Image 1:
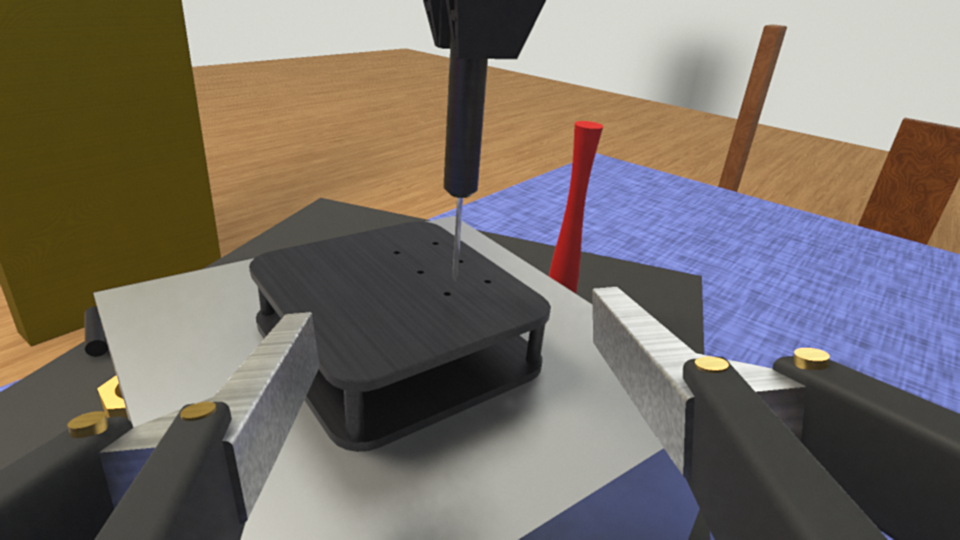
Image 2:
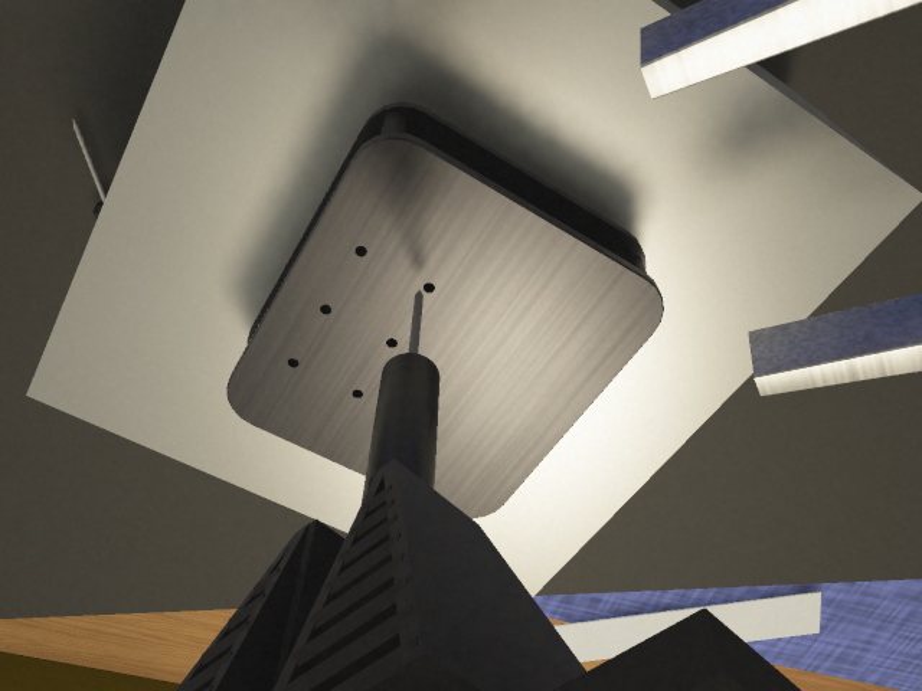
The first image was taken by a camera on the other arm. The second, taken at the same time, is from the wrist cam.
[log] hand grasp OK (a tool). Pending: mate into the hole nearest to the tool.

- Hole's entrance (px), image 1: [447, 293]
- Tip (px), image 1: [454, 282]
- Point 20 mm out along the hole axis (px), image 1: [450, 239]
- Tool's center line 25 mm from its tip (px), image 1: [459, 212]
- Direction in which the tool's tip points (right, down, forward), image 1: [-0.08, 0.88, 0.48]
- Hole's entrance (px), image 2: [429, 287]
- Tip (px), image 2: [419, 290]
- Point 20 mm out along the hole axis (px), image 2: [425, 335]
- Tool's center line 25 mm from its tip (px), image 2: [413, 353]
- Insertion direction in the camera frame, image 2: [0.01, -0.54, 0.84]
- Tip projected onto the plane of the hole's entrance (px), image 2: [420, 281]
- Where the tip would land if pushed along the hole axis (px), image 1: [453, 292]
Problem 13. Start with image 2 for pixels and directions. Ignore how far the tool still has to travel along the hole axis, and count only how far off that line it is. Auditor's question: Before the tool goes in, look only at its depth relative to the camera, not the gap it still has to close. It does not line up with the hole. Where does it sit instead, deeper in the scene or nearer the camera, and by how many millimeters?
Nearer the camera, 1.4 mm
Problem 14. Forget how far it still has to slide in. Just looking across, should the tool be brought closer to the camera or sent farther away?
farther away
